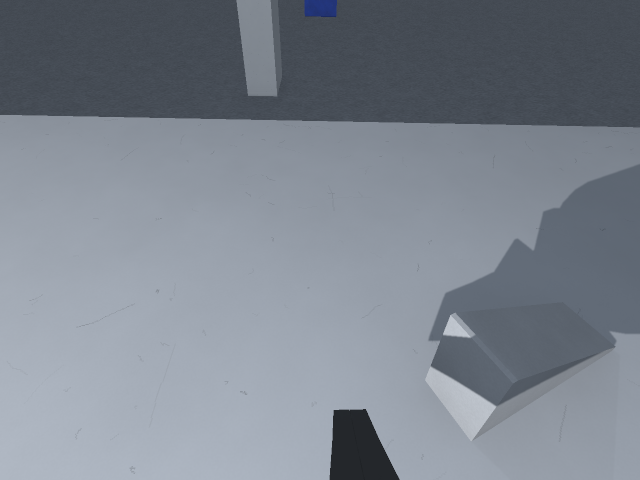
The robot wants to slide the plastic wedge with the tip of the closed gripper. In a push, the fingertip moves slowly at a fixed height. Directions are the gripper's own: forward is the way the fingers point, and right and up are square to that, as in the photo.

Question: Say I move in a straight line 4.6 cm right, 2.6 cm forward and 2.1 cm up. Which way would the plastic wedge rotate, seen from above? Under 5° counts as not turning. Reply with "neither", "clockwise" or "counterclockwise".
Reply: clockwise

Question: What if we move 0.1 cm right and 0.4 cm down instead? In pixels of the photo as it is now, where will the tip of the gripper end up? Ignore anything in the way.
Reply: (352, 441)

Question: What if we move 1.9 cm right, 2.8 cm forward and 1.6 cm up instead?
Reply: (394, 338)

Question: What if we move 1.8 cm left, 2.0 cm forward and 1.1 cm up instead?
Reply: (286, 361)

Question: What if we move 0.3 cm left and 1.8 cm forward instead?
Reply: (334, 396)

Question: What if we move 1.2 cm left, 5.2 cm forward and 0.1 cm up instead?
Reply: (306, 355)

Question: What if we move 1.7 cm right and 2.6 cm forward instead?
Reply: (391, 385)
